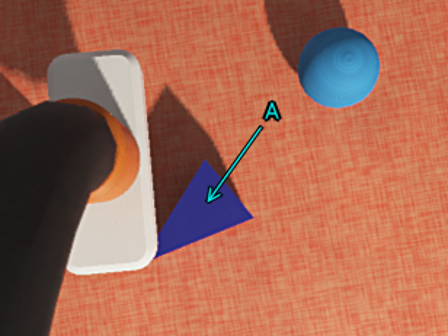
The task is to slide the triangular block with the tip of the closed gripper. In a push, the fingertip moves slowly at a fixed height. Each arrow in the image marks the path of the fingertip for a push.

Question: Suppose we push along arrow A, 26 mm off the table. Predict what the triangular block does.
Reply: It slides along with almost no turn.
